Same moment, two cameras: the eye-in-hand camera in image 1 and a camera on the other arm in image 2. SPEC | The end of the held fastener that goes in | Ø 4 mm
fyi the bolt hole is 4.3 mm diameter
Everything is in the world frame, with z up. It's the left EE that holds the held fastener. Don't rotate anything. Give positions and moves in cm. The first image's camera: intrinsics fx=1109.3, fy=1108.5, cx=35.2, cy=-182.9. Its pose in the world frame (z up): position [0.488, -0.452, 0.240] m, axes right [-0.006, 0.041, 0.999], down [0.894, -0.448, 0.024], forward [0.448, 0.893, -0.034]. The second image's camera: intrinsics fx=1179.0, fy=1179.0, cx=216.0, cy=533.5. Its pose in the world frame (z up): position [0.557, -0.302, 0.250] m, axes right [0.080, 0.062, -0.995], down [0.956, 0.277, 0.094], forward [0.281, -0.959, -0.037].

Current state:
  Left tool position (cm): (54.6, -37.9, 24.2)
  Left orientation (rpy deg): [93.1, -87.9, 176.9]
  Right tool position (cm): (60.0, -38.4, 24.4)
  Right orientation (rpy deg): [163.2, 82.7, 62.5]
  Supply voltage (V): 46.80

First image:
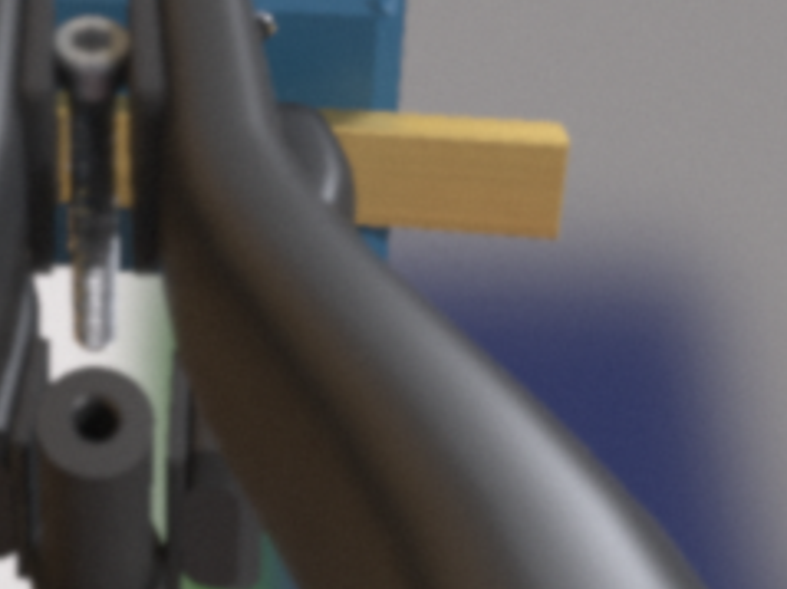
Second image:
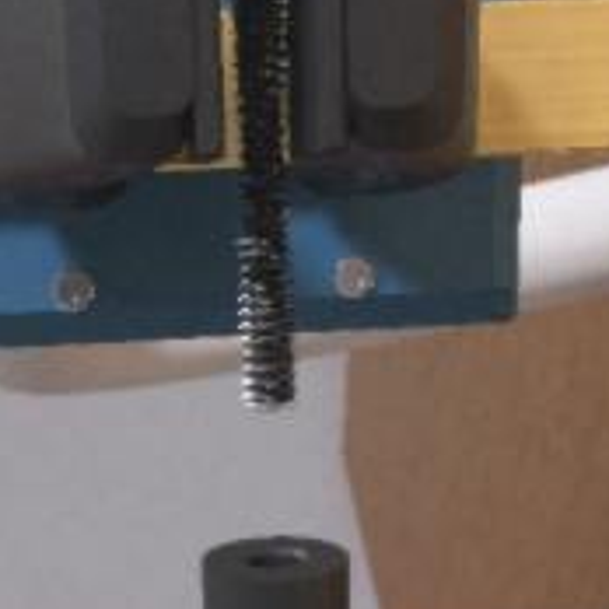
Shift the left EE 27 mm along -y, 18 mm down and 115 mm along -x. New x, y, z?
(43.1, -40.6, 22.4)
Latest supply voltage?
46.80 V
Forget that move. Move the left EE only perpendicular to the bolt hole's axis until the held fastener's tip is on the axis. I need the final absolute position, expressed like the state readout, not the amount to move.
(54.6, -37.9, 24.2)
